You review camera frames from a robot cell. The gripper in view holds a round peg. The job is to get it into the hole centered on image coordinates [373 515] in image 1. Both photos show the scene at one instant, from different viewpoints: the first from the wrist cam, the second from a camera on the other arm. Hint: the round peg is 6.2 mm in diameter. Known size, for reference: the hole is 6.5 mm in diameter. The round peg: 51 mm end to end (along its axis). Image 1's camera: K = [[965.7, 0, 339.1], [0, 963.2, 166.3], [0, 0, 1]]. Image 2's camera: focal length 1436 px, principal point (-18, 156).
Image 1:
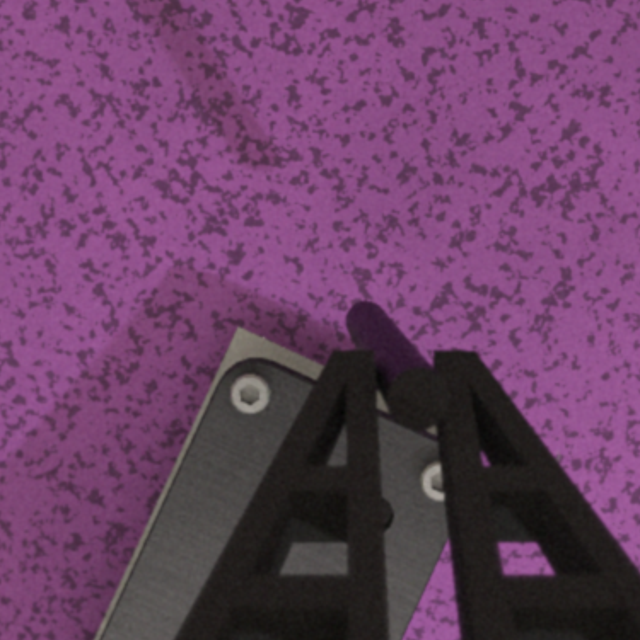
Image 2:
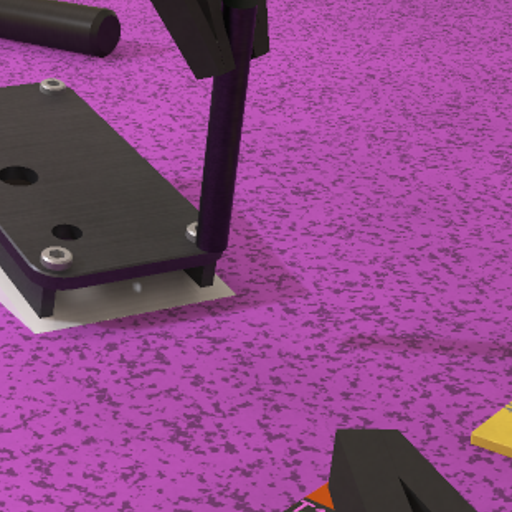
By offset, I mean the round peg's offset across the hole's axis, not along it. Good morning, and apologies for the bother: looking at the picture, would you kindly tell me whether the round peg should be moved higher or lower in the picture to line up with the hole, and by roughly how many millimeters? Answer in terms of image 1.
Lower, by 33.1 mm
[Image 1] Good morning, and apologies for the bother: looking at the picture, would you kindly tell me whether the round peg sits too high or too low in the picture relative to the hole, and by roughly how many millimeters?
Too high, by 33.1 mm
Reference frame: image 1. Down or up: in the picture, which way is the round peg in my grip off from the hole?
up
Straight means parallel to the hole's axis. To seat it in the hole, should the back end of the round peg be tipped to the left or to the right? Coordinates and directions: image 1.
left
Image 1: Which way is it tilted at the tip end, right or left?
left
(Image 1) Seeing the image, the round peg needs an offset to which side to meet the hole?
The right
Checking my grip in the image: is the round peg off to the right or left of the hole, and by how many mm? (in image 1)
Left, 1.6 mm
